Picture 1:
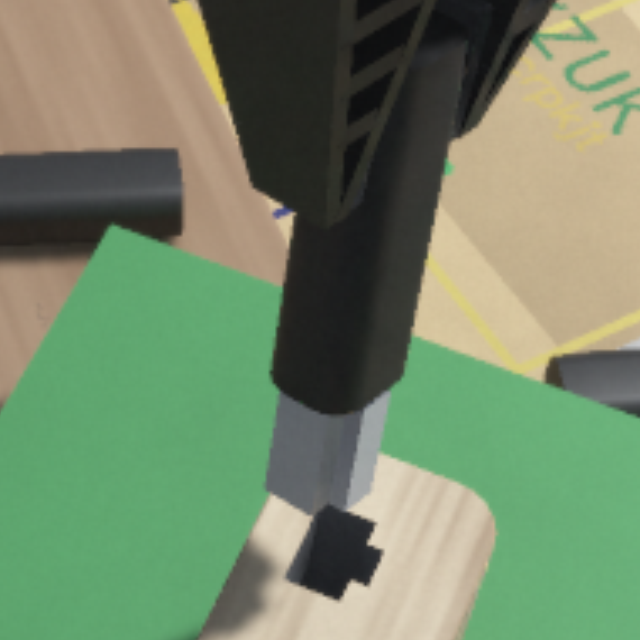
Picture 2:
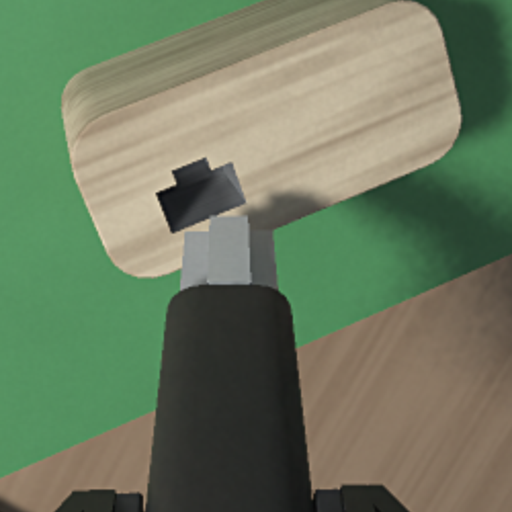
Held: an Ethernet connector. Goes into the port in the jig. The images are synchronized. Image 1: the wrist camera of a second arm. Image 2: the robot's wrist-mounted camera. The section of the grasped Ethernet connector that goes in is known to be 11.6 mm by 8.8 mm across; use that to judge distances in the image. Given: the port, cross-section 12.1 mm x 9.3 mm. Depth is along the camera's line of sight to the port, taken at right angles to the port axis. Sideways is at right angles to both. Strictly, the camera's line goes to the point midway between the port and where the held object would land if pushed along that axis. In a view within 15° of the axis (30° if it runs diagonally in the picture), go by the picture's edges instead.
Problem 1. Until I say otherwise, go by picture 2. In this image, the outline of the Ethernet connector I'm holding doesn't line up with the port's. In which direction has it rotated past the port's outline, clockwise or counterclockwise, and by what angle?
Clockwise, 17.3°.
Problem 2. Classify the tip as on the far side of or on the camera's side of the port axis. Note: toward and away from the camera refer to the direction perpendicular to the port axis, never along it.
far side
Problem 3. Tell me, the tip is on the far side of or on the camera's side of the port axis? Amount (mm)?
far side, 3.1 mm
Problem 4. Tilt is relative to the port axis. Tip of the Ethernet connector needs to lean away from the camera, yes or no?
Yes
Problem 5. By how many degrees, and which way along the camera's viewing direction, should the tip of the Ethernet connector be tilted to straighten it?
2.1° away from the camera
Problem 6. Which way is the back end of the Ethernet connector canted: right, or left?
It's canted left.
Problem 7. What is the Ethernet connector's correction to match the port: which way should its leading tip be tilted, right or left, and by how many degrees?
Left, 16.1 degrees
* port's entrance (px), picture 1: (330,550)
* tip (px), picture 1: (318,481)
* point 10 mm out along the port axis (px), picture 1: (341,504)
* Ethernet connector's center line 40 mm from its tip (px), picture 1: (371,180)
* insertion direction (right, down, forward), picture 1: [-0.01, 0.54, 0.84]
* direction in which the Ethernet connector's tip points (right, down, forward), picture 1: [-0.05, 0.75, 0.65]
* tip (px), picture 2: (229,250)
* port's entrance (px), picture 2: (201,198)
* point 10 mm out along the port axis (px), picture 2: (216,223)
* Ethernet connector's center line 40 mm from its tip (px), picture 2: (229,497)
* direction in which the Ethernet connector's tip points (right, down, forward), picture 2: [0.00, -0.44, 0.90]
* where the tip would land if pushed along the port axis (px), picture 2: (208,215)
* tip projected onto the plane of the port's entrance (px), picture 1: (305,541)
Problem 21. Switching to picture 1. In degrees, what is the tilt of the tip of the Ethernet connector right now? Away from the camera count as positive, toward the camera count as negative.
-16.1°
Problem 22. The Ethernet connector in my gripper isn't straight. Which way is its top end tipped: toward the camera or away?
Away from the camera.
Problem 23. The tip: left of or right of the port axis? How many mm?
left, 3.0 mm
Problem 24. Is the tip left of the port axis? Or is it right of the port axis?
left
